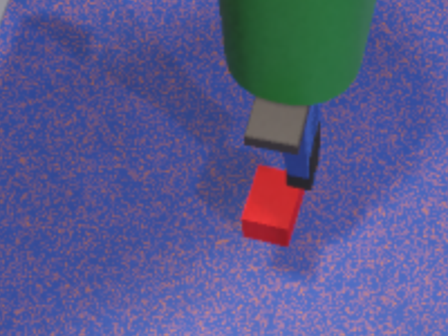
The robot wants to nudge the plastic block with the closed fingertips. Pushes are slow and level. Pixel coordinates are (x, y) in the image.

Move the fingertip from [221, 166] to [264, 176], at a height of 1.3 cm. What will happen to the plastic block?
It slides, and turns clockwise by about 15° (seen from above).
